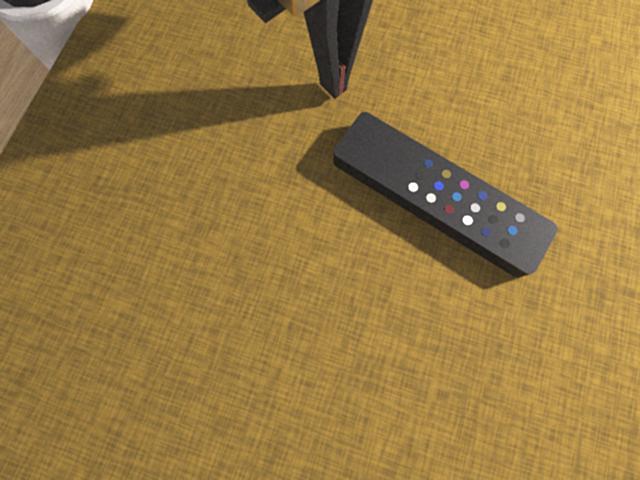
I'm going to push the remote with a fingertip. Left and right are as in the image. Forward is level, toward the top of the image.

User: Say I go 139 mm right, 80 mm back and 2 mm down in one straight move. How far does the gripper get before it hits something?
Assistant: All the way
